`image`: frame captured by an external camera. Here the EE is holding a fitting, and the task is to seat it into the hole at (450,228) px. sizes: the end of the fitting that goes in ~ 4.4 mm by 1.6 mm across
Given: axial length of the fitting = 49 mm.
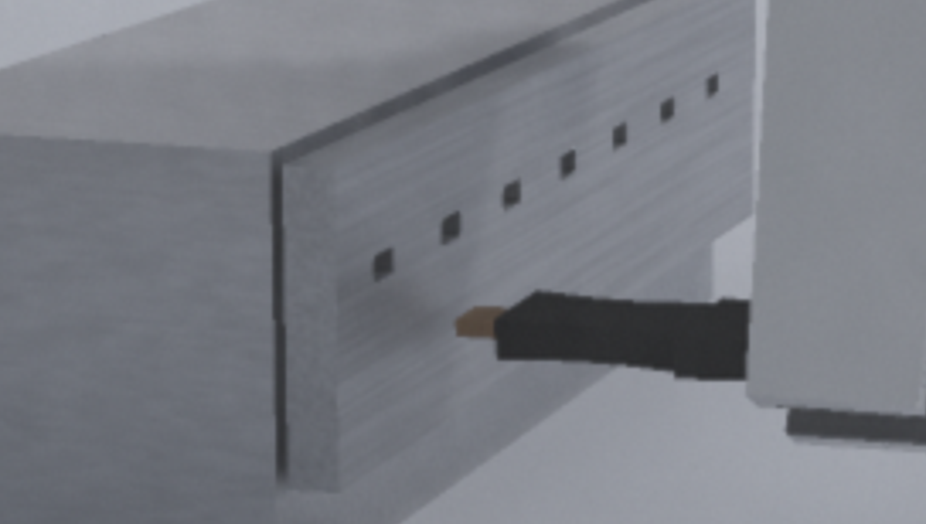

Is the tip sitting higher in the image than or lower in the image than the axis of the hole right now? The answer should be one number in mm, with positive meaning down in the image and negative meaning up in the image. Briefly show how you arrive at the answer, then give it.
Tip at (466, 320), hole at (450, 228)
Gap along the axis ≈ 1.5 mm
Pushed straight in, it lands at (448, 319)
Its miss has a component of 91.2 px down in the image
Scale that way ≈ 11.94 px/mm
Offset = 91.2 / 11.94 = 7.6 mm
Answer: 7.6

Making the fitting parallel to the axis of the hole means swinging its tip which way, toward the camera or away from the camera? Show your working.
If it were straight, the fitting would be seen about 72° from end-on
It's seen about 64° from end-on
Its tail end leans 72 - 64 = 8° toward the camera, so its tip points away from the camera
Answer: Toward

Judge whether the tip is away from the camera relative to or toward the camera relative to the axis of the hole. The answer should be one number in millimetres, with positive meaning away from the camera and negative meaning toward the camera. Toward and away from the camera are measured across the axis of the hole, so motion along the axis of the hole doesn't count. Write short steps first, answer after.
Tip at (466, 320), hole at (450, 228)
Gap along the axis ≈ 1.5 mm
Pushed straight in, it lands at (448, 319)
Its miss has a component of 3.3 px away from the camera
Scale that way ≈ 3.76 px/mm
Offset = 3.3 / 3.76 = 0.9 mm
Answer: 0.9
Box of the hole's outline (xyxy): [441, 210, 460, 246]
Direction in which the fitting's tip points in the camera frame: [-0.95, -0.08, 0.30]
